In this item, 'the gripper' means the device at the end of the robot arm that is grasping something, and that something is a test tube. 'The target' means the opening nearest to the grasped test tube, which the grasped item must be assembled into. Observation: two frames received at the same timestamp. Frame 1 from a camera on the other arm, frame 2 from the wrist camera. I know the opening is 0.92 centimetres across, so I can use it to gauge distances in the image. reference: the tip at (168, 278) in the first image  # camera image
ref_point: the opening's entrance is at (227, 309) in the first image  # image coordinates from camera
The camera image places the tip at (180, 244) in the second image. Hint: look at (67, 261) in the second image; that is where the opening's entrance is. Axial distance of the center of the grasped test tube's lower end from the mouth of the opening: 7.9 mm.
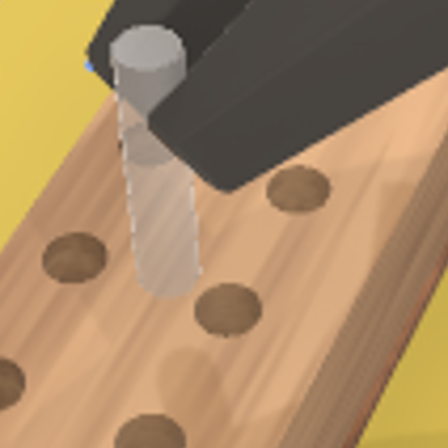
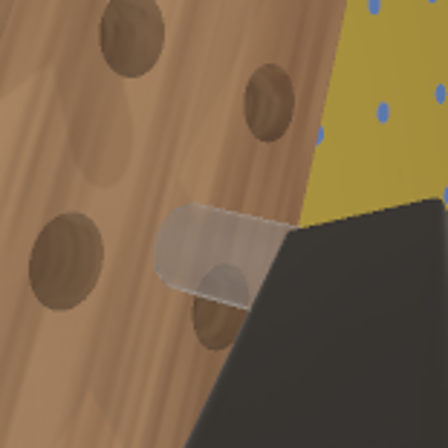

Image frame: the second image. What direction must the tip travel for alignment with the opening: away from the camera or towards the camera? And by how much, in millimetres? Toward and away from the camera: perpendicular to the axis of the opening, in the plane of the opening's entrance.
Towards, 7 mm

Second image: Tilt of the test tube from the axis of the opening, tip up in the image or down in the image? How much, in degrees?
Up, 6 degrees

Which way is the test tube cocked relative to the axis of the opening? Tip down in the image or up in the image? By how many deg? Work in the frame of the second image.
Up, 6 degrees

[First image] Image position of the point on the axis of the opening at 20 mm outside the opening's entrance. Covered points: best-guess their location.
(218, 211)

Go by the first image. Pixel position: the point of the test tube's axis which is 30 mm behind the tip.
(151, 99)

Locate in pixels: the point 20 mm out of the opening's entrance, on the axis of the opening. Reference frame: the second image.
(222, 281)

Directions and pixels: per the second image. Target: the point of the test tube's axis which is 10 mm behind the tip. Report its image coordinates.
(257, 264)

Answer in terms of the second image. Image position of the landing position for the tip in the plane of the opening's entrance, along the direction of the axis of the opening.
(123, 237)

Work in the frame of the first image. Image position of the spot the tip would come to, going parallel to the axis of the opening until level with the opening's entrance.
(173, 315)

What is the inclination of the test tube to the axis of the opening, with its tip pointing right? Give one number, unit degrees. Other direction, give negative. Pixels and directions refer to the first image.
-1
